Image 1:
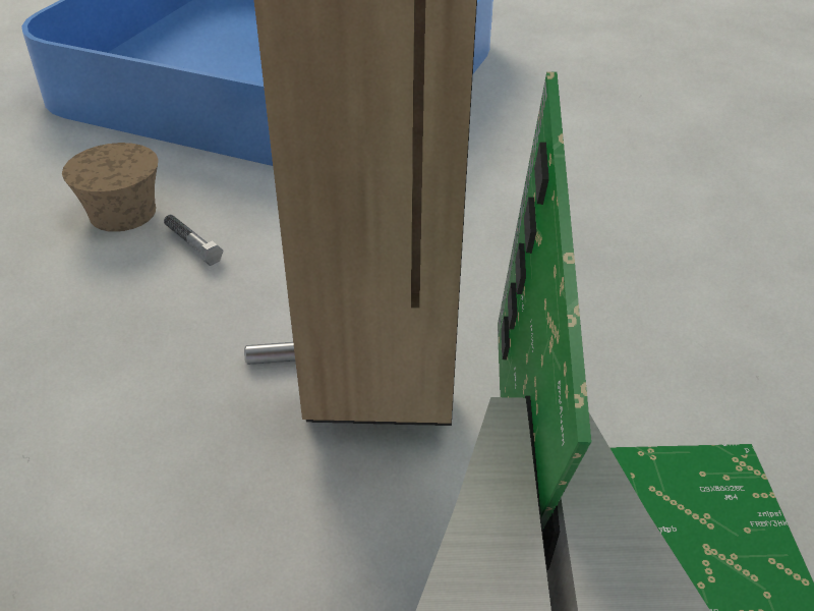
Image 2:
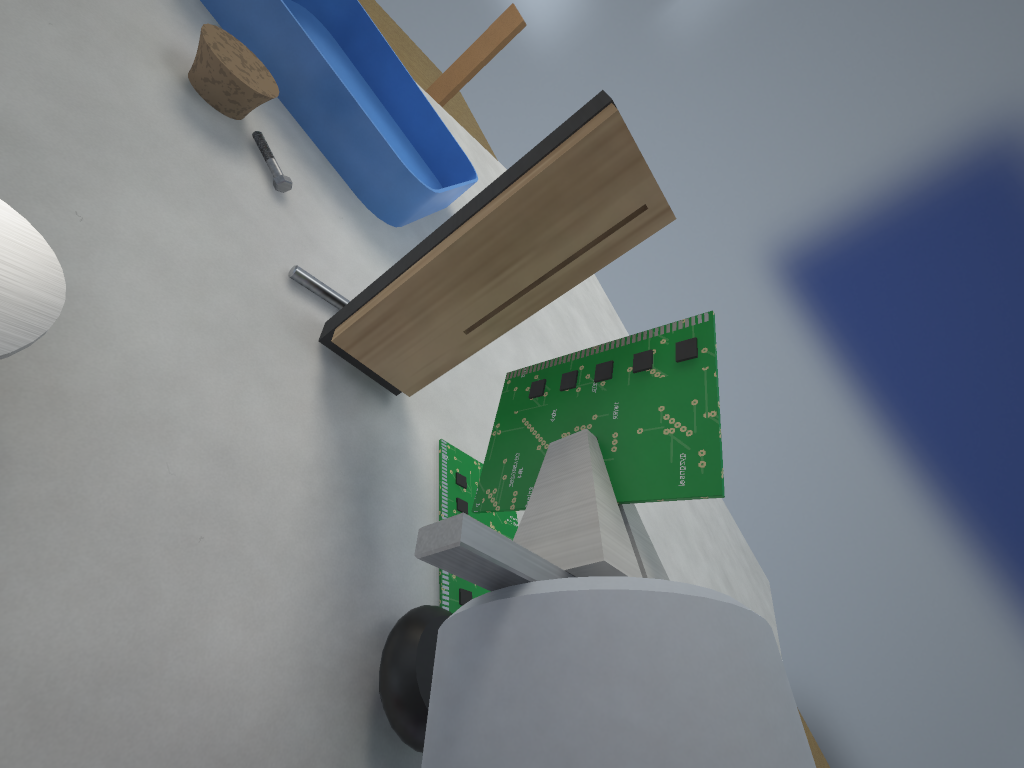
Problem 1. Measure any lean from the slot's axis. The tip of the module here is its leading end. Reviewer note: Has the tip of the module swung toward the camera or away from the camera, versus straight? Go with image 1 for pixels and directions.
The tip has swung 20° toward the camera.
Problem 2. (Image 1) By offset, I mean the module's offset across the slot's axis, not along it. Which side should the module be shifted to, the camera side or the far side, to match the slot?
The far side, 1 mm.
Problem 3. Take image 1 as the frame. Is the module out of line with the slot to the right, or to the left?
right
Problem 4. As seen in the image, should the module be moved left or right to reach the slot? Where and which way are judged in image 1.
Left
